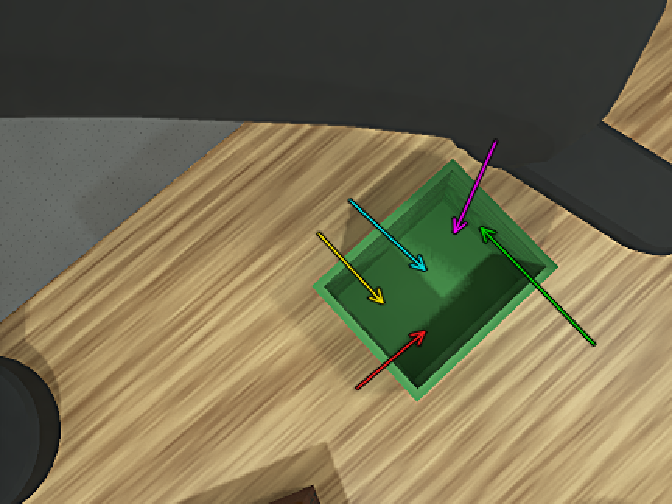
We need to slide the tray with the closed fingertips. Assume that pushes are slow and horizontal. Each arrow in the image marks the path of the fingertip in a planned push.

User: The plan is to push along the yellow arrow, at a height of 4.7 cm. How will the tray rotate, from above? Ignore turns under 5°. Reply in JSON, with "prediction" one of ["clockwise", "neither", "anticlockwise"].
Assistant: {"prediction": "anticlockwise"}
